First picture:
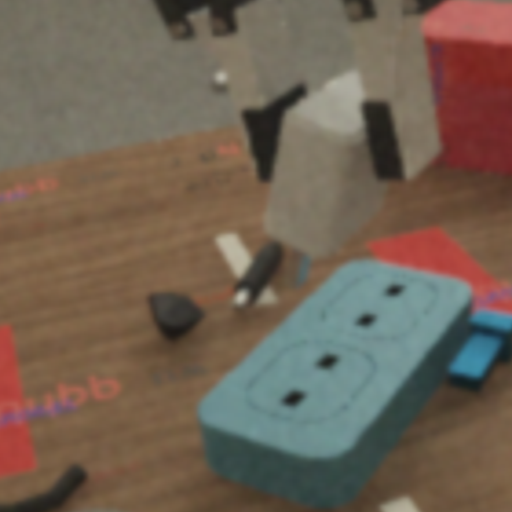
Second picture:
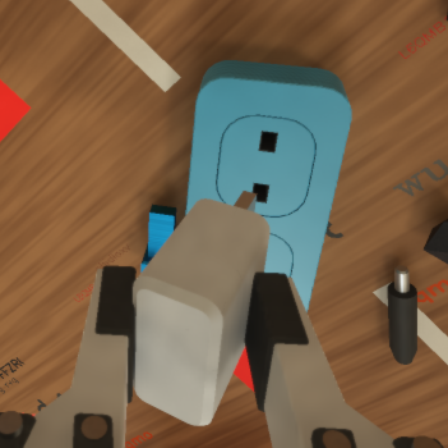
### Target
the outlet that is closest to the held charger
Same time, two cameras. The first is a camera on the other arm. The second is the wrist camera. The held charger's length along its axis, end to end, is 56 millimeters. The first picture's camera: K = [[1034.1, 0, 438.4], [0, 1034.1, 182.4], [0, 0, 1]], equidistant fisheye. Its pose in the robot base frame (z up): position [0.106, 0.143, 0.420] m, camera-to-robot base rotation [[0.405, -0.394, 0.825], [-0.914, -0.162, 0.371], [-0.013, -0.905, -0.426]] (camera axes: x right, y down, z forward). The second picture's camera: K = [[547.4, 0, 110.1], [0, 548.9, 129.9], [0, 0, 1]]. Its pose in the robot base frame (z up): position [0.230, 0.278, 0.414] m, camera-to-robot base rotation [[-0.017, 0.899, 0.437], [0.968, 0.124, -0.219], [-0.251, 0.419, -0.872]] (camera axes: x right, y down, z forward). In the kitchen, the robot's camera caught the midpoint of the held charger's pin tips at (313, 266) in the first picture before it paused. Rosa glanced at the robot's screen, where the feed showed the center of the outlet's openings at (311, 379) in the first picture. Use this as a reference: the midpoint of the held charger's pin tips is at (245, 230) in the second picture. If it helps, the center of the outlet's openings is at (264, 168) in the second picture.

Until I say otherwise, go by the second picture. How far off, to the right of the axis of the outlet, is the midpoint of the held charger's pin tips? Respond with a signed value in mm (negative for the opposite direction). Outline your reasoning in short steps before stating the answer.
Leading end at (245, 230), outlet at (264, 168)
Gap along the axis ≈ 43.8 mm
Pushed straight in, it lands at (250, 163)
Its miss has a component of 14.3 px left
Scale that way ≈ 2.76 px/mm
Offset = 14.3 / 2.76 = 5.2 mm
So: -5.2

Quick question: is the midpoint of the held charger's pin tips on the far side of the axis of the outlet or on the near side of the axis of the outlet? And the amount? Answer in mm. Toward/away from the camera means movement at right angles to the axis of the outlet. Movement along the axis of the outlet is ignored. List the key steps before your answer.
The second picture: leading end at (245, 230), outlet at (264, 168)
The first picture: leading end at (313, 266), outlet at (311, 379)
Let g be the gap along the axis, d the offset away from the second picture's camera, and s the offset to the right in the second picture
s ≈ -5.2 mm
In the second picture it looks 19.2 mm out along the axis: 0.48 g + 0.88 d + 0.02 s = 19.2
In the first picture it looks 33.2 mm out along the axis: 0.81 g + 0.52 d + 0.27 s = 33.2
Solving: g = 44.1 mm, d = -2.1 mm
So: Near side, 2.1 mm

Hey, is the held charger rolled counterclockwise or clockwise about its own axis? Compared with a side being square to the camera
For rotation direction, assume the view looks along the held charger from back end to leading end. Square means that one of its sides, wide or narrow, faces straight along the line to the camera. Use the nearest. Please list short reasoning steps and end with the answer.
Across its leading end, its midline runs from (239, 228) to (252, 232)
Square to the camera, that would run from (240, 227) to (251, 234)
So it's rolled about 18° counterclockwise
So: Counterclockwise
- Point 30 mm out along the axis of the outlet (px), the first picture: (303, 299)
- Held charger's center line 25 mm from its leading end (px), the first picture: (329, 195)
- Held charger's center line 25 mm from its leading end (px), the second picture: (217, 279)
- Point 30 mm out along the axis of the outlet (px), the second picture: (263, 212)
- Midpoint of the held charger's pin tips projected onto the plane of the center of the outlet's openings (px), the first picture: (323, 385)

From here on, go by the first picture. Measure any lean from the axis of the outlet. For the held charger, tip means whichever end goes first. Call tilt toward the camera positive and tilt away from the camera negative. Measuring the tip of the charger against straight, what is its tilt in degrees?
-8°

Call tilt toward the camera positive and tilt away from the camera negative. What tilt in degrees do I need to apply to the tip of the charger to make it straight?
+8°
